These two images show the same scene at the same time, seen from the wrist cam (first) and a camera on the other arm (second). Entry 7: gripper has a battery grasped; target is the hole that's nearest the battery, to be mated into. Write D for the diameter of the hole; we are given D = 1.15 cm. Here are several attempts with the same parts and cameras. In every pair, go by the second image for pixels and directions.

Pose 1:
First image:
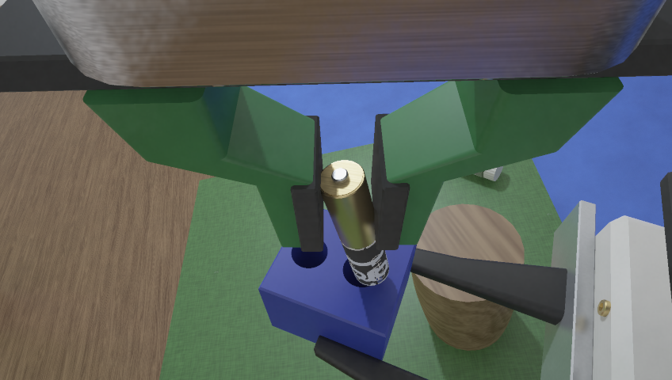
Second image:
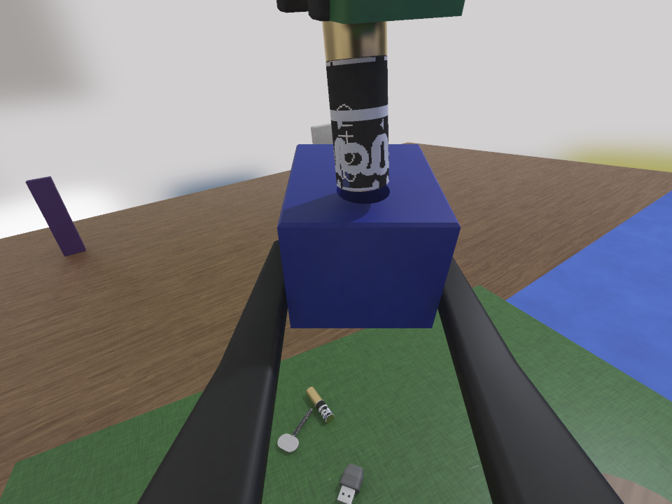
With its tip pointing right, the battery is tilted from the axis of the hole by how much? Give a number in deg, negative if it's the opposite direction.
6
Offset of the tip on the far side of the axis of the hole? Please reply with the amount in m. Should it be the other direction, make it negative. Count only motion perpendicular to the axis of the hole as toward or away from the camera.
-0.0032
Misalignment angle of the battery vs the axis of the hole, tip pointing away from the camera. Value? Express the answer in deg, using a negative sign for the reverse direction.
-10
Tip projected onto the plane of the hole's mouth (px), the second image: x=361, y=197
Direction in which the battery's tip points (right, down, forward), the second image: [0.09, 0.87, 0.48]

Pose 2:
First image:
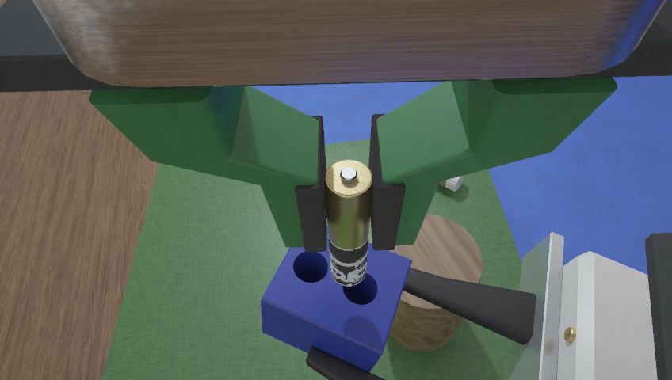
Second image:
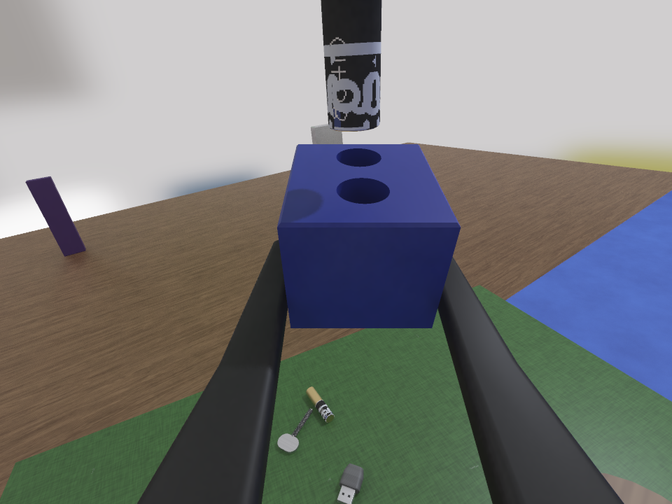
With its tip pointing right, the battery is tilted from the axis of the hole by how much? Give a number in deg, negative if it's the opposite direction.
4
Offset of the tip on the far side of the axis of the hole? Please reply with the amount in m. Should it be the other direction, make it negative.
0.0050
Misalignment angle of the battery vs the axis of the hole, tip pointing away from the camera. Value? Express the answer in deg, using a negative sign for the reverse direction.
-8
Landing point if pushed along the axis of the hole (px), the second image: x=352, y=179
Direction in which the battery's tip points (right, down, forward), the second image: [0.05, 0.85, 0.52]
